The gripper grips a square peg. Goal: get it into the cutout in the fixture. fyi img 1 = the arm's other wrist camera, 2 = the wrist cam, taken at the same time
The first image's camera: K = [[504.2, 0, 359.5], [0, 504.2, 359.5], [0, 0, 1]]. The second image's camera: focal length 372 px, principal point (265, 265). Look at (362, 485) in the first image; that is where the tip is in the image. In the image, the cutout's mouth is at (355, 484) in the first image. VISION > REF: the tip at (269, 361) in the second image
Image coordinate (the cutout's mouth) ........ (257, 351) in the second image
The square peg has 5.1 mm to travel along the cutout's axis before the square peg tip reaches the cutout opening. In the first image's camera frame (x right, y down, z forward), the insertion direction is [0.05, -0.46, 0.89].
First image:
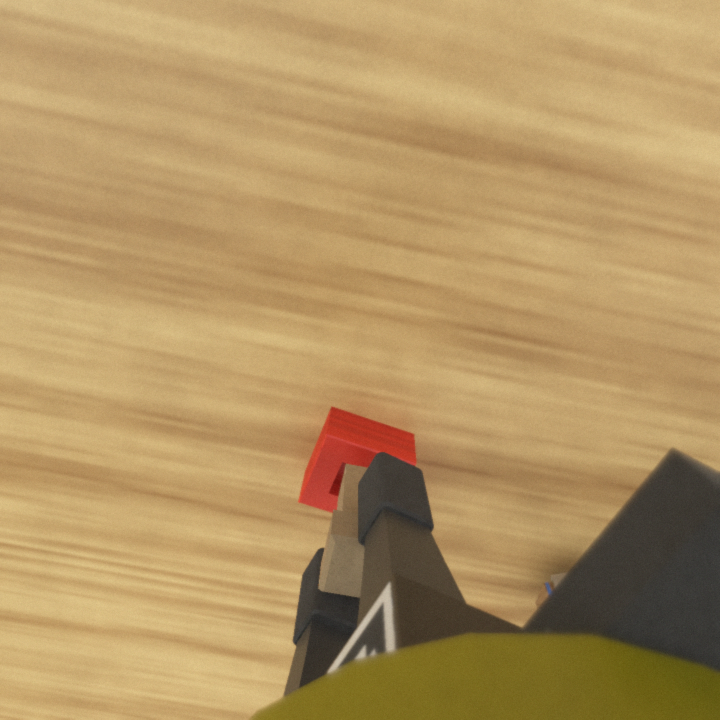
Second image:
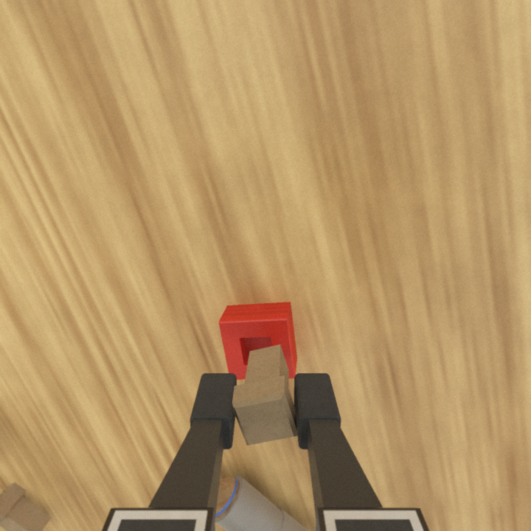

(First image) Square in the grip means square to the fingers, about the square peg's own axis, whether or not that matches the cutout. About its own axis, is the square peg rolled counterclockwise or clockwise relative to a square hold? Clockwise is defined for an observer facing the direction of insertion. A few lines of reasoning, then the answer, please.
Across its tip, its midline runs from (341, 481) to (383, 489)
Square in the fingers, that would run from (343, 476) to (381, 493)
So it's rolled about 16° counterclockwise
=> Counterclockwise
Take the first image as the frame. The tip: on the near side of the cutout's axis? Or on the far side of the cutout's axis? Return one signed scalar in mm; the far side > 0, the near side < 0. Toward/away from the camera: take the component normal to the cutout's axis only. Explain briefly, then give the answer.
The first image: tip at (362, 485), cutout at (355, 484)
The second image: tip at (269, 361), cutout at (257, 351)
Let g be the gap along the axis, d the offset away from the first image's camera, and s the offset to the right in the first image
s ≈ 1.8 mm
In the first image it looks 0.0 mm out along the axis: 0.66 g + 0.75 d - 0.01 s = 0.0
In the second image it looks 4.6 mm across the axis (right is positive): -0.78 d + 0.62 s = 4.6
Solving: g = 5.1 mm, d = -4.5 mm
=> -4.5
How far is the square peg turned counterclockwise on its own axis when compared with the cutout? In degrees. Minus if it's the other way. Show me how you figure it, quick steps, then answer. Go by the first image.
Across its tip, its midline runs from (341, 481) to (383, 489)
Matched to the cutout, that would run from (342, 478) to (382, 491)
So it's rolled about 9° counterclockwise
=> 9
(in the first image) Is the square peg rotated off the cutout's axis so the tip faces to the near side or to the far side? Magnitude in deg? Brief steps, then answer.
Tip at (362, 485)
20 mm back along its center line: (361, 547)
If it were straight, that would be at (358, 554)
The difference has a component of 6.2 px to the near side
At about 3.65 px/mm, that's 6.2 / 3.65 = 1.7 mm
Its tail end leans asin(1.7 / 20) = 5° that way, so its tip points to the far side
=> Far side, 5°
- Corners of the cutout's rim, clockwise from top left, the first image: (342, 462), (383, 475), (368, 505), (328, 493)
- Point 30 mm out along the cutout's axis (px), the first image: (346, 590)
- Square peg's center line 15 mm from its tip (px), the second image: (267, 392)
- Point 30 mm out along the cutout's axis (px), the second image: (238, 417)
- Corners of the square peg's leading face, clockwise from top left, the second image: (249, 351), (280, 344), (288, 370), (258, 377)
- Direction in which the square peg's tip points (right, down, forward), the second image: [0.05, -0.34, 0.94]
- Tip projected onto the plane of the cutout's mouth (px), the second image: (271, 351)
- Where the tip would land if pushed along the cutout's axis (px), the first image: (363, 470)
